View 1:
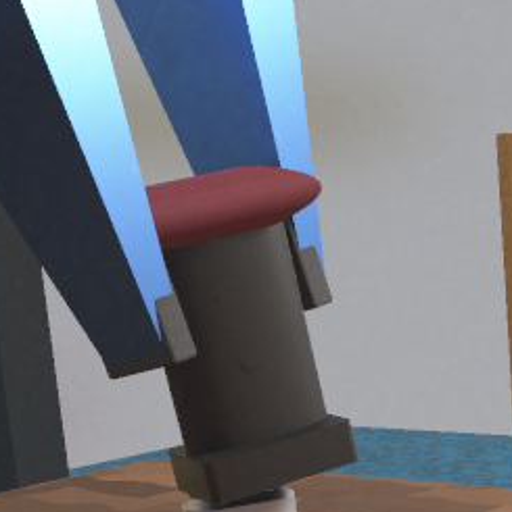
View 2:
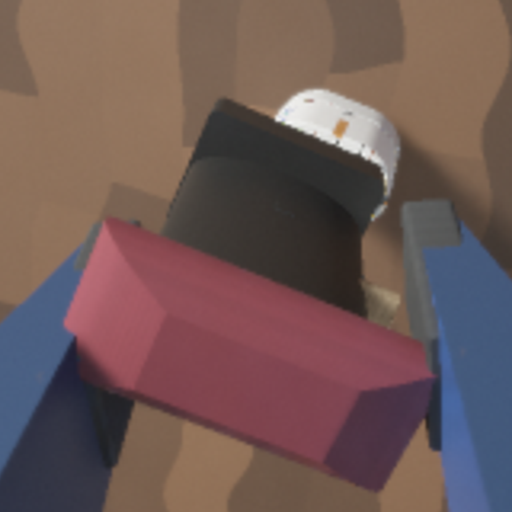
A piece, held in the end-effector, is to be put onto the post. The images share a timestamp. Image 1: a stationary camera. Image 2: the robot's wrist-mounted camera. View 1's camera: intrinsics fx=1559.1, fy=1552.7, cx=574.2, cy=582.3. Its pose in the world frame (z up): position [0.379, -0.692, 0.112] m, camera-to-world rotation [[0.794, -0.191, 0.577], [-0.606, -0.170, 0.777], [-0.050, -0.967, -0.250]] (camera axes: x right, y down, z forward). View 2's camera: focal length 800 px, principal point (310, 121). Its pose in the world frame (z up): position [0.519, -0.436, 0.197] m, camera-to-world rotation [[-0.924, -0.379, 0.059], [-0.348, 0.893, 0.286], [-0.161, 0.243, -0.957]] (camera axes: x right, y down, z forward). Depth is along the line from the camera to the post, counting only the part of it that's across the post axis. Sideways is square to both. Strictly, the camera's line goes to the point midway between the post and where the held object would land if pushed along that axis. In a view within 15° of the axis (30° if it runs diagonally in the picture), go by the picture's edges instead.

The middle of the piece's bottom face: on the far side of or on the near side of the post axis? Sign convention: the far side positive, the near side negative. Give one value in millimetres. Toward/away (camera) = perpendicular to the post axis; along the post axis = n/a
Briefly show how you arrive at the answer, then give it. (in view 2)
View 2: leading end at (278, 184), post at (306, 203)
View 1: leading end at (268, 475), post at (237, 490)
Let g be the gap along the axis, d the offset away from view 2's camera, and s the offset to the right in view 2
s ≈ -6.7 mm
In view 2 it looks -1.0 mm out along the axis: 0.38 g + 0.92 d + 0.05 s = -1.0
In view 1 it looks 2.8 mm out along the axis: 0.98 g + 0.17 d - 0.05 s = 2.8
Solving: g = 2.8 mm, d = -1.9 mm
Final answer: -1.9

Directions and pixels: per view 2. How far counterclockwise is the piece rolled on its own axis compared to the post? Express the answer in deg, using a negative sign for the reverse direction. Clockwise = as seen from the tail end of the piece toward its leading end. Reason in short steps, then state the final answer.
Across its leading end, its midline runs from (195, 149) to (359, 218)
Matched to the post, that would run from (193, 154) to (361, 213)
So it's rolled about 4° clockwise
Final answer: -4

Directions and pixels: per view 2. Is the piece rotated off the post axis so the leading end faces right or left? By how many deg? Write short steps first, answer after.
Leading end at (278, 184)
50 mm back along its center line: (257, 320)
If it were straight, that would be at (204, 303)
The difference has a component of 55.2 px right
At about 7.49 px/mm, that's 55.2 / 7.49 = 7.4 mm
Its tail end leans asin(7.4 / 50) = 9° that way, so its leading end points left
Final answer: left, 9 degrees

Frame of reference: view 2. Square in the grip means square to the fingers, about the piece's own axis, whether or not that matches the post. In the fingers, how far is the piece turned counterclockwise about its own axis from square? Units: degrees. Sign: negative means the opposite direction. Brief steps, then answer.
Across its leading end, its midline runs from (195, 149) to (359, 218)
Square in the fingers, that would run from (189, 190) to (368, 178)
So it's rolled about 29° clockwise
Final answer: -29

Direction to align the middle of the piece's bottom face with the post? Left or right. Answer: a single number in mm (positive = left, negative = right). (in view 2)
-6.7

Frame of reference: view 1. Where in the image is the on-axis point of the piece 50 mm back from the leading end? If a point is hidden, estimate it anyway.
(213, 250)

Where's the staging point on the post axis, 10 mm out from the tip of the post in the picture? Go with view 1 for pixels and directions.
(233, 446)

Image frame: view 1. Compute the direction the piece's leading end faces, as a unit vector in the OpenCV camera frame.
[0.16, 0.93, 0.34]

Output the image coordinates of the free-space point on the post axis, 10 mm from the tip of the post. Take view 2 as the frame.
(297, 222)

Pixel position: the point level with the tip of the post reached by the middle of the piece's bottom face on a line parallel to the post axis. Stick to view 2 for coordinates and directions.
(281, 179)

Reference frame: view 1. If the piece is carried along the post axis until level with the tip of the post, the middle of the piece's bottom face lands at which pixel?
(269, 487)

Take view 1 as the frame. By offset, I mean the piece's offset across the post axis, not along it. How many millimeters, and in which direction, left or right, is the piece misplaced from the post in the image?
6.9 mm, right

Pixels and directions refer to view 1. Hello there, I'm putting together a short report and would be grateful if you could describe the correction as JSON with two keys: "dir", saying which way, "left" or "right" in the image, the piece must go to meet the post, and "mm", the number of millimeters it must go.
{"dir": "left", "mm": 6.9}

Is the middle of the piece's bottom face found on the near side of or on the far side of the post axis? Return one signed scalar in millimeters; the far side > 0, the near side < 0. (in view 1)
0.3
